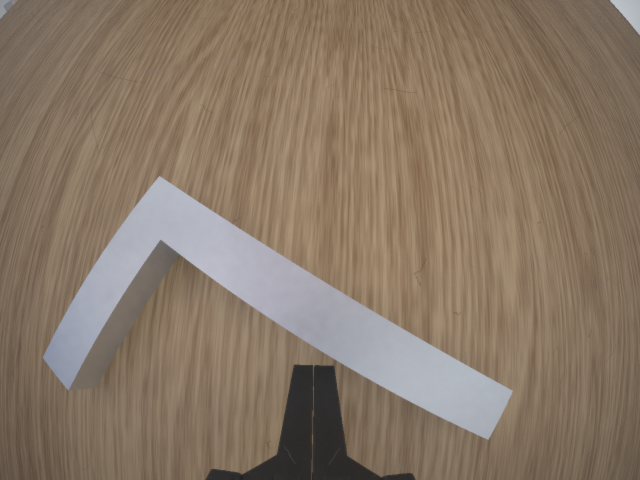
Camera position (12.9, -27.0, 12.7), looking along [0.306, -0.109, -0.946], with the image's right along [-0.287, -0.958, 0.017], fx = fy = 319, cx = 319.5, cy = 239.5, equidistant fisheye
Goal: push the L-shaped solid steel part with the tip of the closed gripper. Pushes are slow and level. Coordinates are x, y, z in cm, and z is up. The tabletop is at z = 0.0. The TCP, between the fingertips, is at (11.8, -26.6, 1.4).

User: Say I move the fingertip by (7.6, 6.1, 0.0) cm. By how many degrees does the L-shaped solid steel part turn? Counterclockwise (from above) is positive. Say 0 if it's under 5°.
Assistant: 0

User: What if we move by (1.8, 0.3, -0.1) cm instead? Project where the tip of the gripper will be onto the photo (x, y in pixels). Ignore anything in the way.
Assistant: (290, 331)
